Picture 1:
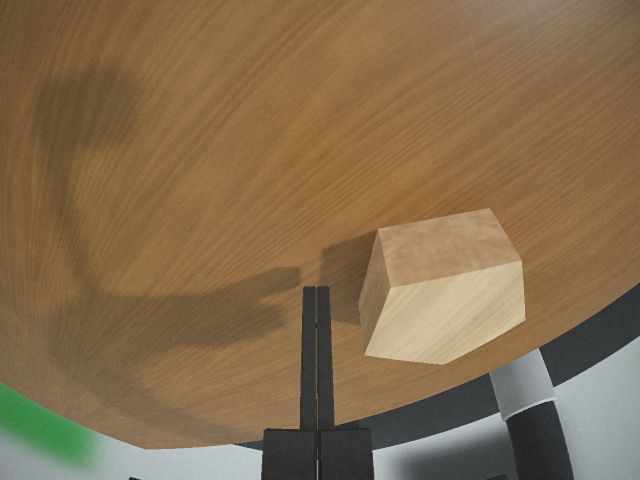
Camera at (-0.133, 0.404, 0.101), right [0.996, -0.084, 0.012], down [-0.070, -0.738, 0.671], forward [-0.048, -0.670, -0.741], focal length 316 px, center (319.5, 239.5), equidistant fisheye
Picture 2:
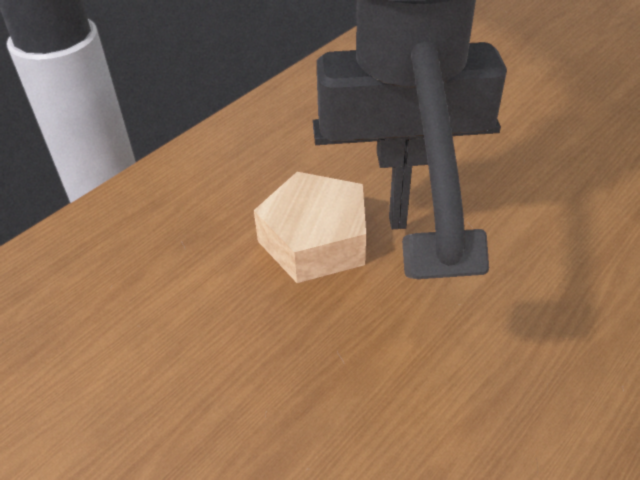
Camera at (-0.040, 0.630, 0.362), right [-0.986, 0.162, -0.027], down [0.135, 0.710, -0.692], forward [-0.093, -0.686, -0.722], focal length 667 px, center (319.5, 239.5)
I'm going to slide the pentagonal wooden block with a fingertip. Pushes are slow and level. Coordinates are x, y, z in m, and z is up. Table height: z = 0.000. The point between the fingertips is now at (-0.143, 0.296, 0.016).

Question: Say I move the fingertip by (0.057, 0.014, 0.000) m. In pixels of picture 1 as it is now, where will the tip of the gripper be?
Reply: (450, 261)

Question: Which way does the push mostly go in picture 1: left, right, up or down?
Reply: right

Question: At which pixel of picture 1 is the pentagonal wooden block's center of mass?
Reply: (443, 296)

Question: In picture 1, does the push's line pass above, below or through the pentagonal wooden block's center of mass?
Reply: Above it

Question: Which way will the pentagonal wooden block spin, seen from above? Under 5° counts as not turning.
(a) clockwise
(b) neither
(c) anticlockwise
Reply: a

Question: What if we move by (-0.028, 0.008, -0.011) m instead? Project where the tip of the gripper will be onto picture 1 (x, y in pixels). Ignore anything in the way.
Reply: (253, 267)

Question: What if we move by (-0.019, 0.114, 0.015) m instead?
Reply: (177, 8)

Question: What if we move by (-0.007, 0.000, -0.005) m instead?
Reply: (301, 285)

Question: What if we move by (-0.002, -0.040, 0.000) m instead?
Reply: (319, 339)

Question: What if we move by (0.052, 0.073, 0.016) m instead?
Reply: (487, 149)
